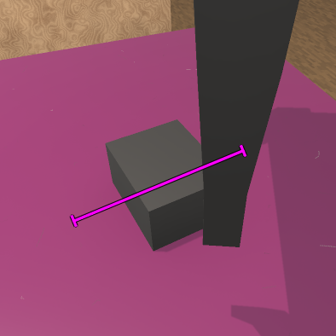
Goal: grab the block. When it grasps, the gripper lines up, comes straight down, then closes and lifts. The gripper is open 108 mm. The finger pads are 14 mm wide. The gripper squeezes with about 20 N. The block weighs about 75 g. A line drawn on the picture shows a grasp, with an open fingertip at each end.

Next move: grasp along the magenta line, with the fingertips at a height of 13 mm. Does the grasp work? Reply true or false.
true
